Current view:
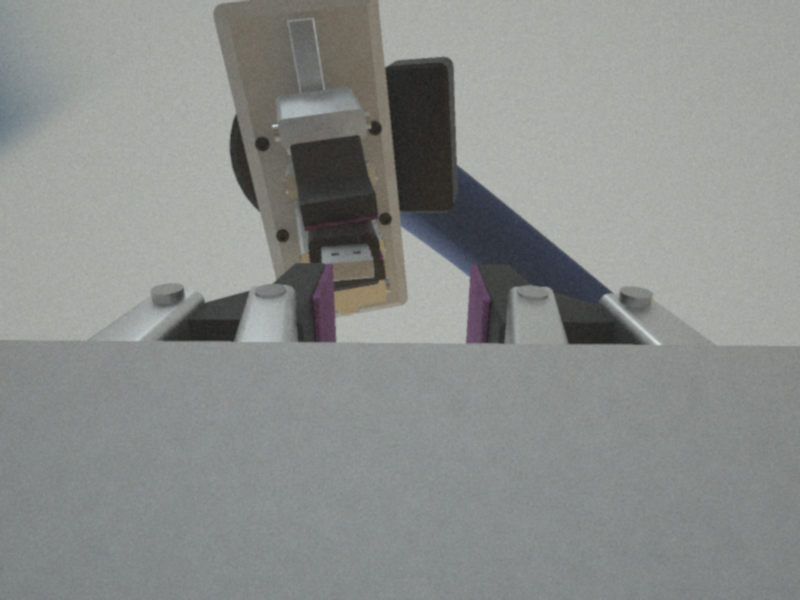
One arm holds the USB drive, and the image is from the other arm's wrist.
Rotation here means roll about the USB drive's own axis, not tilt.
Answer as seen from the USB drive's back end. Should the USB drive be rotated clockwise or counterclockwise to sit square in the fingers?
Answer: Clockwise
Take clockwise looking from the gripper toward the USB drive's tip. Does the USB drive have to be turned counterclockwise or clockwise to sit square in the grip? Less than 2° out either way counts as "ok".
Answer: Clockwise
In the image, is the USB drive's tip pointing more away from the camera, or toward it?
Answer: Toward
